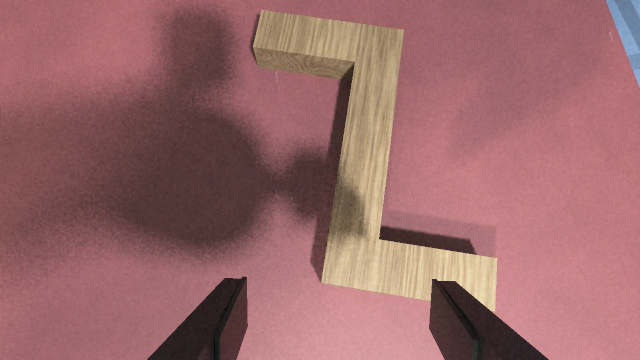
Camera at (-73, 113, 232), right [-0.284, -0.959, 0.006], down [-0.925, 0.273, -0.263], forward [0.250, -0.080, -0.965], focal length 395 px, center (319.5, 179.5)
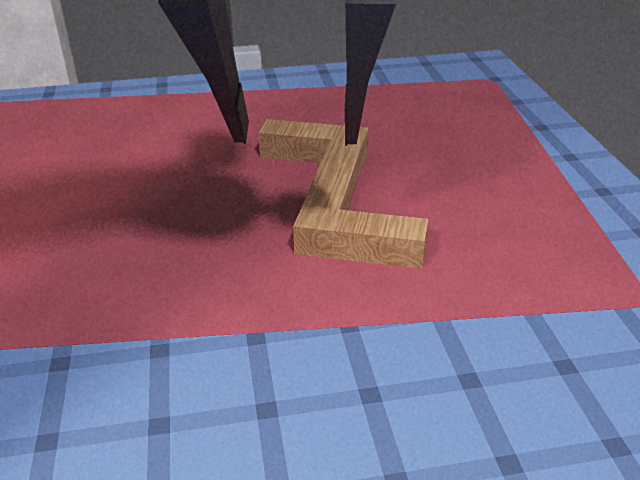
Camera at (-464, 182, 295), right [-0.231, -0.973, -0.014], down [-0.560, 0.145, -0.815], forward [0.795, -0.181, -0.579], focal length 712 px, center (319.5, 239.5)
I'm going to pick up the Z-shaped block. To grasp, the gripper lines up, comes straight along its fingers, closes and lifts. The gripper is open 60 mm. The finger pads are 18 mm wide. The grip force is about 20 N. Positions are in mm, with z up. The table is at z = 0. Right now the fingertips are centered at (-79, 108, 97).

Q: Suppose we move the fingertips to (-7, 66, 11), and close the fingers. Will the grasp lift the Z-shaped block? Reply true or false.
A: true

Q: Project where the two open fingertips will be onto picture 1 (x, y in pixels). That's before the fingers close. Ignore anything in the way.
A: (312, 153) and (413, 154)

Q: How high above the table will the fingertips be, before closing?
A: 11 mm
